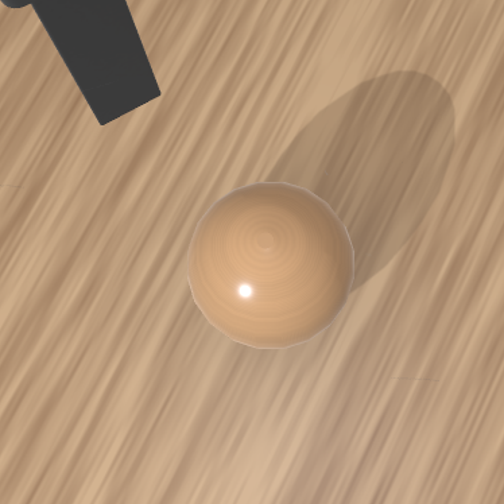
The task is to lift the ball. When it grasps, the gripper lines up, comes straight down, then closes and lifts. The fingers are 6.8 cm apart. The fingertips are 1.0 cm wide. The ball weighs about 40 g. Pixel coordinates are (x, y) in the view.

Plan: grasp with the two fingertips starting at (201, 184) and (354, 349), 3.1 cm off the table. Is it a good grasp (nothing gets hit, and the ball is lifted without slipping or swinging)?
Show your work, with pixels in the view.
Way in: clear.
The fingers overlap it by 1.9 cm from their tips.
Width at the pads: 4.8 cm
Once gripped, the pads press on it about 10° from head-on.
Weight: about 40 g
Center of mass: (271, 265), 0.1 cm horizontally from the middle of where it's gripped
The pads can hold that.
Answer: Yes
